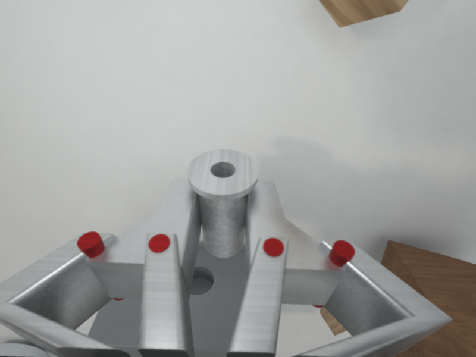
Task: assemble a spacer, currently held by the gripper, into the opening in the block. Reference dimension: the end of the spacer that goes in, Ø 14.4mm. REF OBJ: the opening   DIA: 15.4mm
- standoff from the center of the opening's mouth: 44.9 mm
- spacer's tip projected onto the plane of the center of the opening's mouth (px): (220, 300)
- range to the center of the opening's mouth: 13.7 cm
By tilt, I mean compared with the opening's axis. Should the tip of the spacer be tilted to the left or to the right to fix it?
The tip should be tilted to the left.
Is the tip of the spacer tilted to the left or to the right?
The tip is tilted to the right.
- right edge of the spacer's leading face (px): (243, 238)
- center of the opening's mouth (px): (198, 280)
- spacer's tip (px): (223, 239)
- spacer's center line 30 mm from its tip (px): (223, 176)
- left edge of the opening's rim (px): (182, 280)
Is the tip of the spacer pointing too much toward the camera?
No
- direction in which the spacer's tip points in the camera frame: [-0.03, 0.74, 0.67]
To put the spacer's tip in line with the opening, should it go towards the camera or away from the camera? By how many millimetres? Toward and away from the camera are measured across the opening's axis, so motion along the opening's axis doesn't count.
away, 10.7 mm
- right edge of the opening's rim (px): (213, 279)
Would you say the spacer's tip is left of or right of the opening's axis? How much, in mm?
right, 10.6 mm
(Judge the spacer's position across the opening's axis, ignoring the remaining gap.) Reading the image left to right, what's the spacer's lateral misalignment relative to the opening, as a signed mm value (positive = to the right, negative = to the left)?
+10.6 mm
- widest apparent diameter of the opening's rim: 32 px
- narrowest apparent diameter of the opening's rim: 28 px
